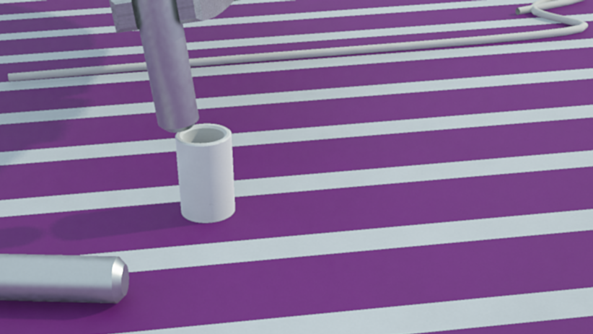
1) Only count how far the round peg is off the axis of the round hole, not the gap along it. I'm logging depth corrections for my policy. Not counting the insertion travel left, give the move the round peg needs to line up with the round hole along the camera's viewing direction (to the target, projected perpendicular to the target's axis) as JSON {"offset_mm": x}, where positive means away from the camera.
{"offset_mm": 2.2}
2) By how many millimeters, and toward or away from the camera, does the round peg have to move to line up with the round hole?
2.2 mm away from the camera.
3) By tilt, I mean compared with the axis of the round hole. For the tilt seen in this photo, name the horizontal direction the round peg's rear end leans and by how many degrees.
Left, 6°
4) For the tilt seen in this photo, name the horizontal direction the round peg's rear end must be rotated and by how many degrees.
Right, 6°
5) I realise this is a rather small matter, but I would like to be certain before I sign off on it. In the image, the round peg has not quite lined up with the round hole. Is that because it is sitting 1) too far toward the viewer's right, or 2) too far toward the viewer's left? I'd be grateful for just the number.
2
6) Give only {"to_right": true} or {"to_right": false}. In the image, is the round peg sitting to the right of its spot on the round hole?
{"to_right": false}
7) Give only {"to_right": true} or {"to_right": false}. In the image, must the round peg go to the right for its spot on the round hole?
{"to_right": true}
